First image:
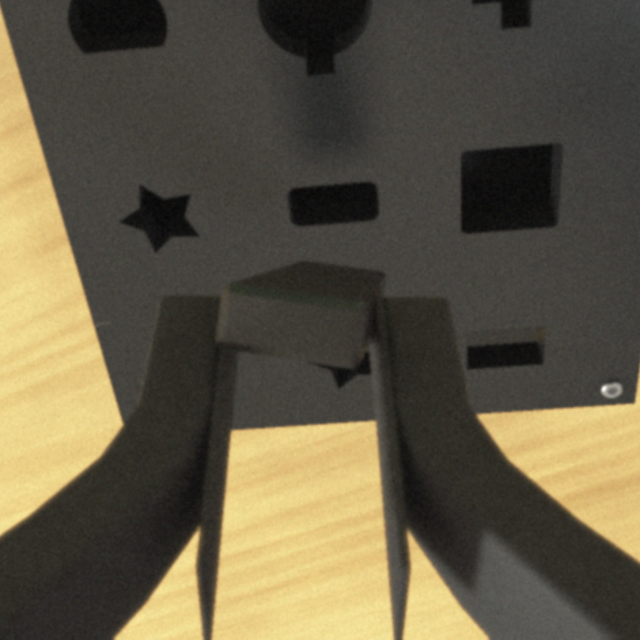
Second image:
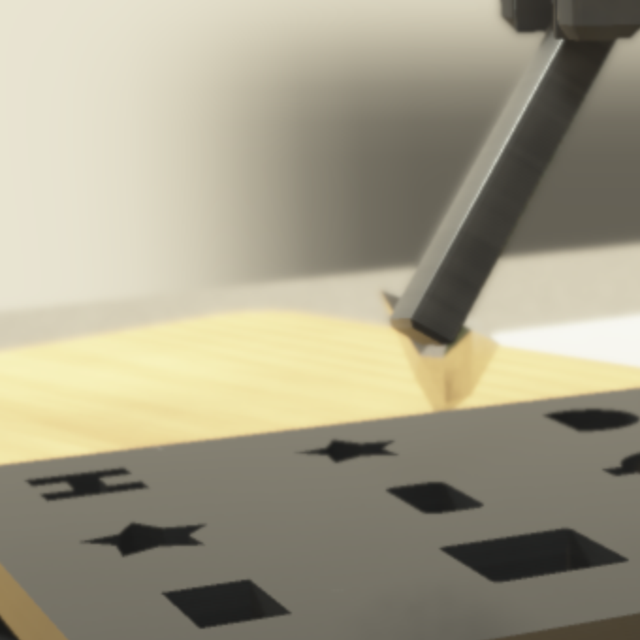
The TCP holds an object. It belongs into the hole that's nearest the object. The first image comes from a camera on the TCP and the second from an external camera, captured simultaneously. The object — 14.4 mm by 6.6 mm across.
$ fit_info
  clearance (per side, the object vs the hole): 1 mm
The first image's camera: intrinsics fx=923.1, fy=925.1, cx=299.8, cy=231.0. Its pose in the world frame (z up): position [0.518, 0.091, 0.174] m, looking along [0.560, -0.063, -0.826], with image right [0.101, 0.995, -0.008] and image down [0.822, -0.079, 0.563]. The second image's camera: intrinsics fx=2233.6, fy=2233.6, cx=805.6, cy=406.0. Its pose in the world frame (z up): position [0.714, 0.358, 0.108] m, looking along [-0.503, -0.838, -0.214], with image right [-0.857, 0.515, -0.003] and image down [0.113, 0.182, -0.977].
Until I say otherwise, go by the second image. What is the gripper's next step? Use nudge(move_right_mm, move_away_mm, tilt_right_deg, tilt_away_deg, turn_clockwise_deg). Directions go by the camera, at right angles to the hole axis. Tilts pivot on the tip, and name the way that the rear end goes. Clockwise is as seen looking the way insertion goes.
nudge(1.4, 1.0, -30, -17, -11)
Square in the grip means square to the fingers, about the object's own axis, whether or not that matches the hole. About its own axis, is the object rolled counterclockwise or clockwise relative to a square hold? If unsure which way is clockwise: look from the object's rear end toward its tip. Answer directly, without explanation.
clockwise
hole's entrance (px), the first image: [333, 204]
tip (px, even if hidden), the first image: [340, 285]
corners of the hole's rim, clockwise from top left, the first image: [286, 188], [377, 180], [380, 220], [291, 227]
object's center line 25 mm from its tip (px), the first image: [325, 297]
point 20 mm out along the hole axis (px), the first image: [336, 270]
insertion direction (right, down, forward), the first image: [0.01, -0.56, 0.83]
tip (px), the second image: [417, 336]
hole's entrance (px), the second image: [434, 497]
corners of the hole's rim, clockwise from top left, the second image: [381, 488], [441, 480], [488, 506], [427, 515]
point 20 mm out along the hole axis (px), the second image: [428, 349]
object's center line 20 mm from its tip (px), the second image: [489, 203]
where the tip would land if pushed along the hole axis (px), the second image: [424, 499]
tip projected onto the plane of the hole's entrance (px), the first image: [337, 211]
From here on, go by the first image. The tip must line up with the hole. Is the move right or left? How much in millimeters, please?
left, 0.5 mm
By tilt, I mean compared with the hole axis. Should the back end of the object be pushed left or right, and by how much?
Right, 5°
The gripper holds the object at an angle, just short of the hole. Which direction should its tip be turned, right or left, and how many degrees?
Left, 5 degrees
